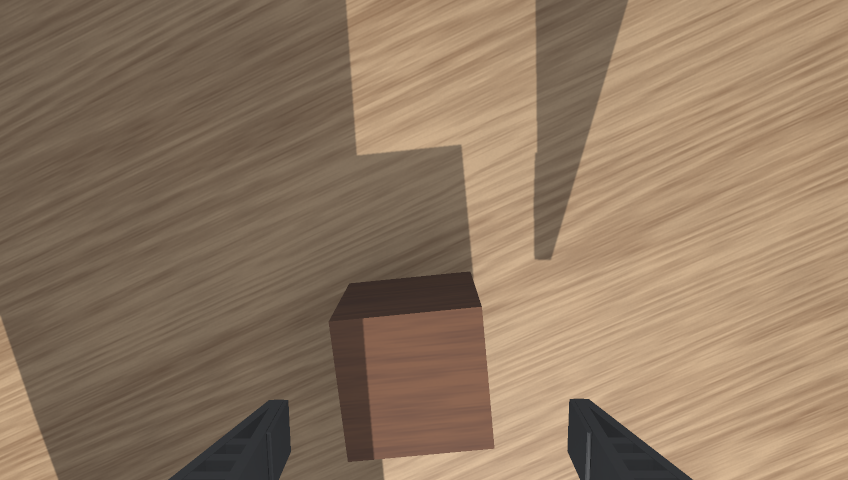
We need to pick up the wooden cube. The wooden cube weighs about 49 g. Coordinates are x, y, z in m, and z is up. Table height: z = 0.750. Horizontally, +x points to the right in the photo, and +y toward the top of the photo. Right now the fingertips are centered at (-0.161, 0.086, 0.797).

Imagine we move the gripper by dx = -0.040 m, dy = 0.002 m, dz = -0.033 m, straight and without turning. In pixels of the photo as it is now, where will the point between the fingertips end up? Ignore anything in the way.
(311, 370)

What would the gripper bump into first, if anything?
The wooden cube

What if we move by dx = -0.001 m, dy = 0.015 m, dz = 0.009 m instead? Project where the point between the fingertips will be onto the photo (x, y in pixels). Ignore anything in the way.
(425, 388)

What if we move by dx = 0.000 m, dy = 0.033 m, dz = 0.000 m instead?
(428, 314)

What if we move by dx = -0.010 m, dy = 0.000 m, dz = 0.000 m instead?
(395, 425)

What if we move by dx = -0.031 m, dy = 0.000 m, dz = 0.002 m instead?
(316, 428)
